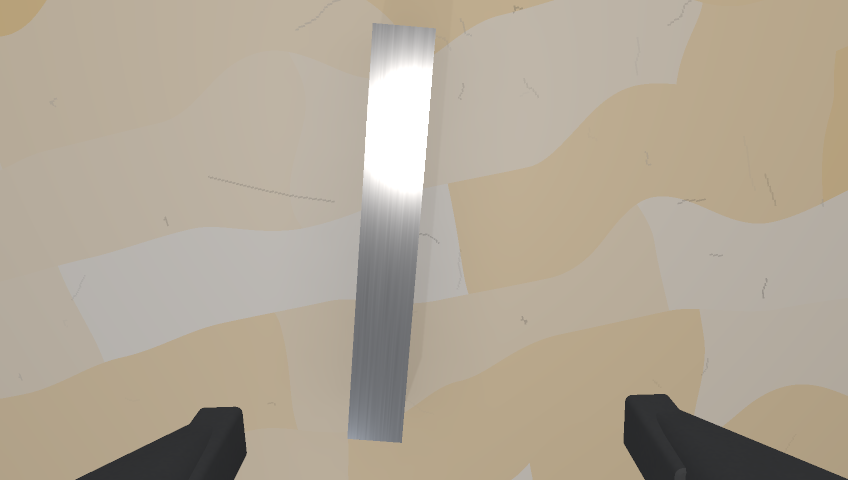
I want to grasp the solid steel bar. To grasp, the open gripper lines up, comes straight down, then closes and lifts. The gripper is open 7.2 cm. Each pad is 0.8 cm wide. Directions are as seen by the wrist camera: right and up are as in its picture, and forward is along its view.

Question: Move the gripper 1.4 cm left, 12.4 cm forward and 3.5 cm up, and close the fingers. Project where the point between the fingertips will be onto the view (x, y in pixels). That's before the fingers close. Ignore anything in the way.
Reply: (392, 239)

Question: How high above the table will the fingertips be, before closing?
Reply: 1.3 cm

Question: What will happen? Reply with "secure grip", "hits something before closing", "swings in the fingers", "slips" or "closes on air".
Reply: secure grip

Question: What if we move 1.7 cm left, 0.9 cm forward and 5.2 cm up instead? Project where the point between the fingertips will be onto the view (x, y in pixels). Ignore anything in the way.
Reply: (351, 159)

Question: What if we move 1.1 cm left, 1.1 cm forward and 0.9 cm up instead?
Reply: (380, 365)

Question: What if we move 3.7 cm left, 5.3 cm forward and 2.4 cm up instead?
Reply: (298, 279)

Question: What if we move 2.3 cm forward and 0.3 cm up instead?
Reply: (432, 383)

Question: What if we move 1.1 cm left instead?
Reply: (375, 425)

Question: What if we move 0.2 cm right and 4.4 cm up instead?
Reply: (442, 192)

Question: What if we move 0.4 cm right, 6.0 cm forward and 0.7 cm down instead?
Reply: (445, 386)
